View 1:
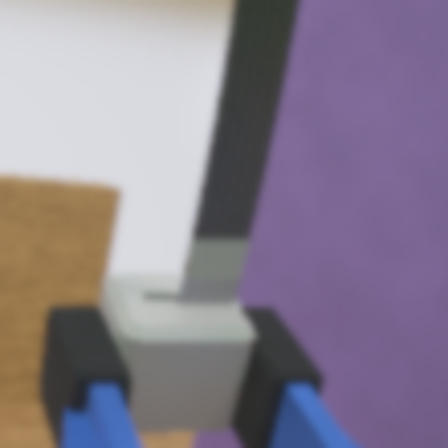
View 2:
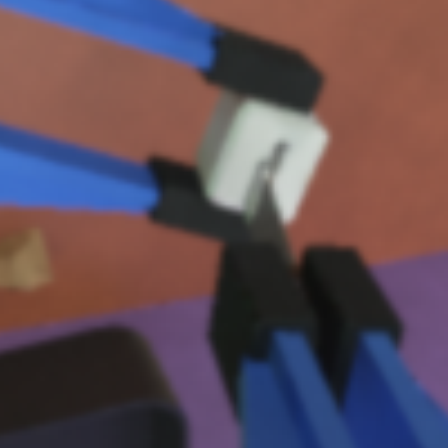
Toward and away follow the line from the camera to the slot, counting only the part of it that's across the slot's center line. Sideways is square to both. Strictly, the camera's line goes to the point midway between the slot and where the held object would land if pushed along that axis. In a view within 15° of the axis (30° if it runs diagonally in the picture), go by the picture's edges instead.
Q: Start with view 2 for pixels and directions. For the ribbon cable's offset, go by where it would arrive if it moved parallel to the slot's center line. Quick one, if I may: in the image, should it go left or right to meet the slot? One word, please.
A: right
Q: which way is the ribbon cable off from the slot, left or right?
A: left
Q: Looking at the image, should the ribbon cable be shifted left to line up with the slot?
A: No
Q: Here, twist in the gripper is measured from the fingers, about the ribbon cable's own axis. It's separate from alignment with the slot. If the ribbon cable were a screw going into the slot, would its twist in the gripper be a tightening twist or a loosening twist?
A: It would be a tightening twist of 14.0 degrees.
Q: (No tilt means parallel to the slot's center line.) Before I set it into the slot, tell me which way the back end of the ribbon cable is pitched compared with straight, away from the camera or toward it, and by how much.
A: Toward the camera by 4.5°
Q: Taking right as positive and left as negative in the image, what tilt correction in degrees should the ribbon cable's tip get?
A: -2.7°
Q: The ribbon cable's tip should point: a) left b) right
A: a
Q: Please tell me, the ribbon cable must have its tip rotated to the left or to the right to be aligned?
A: To the left.
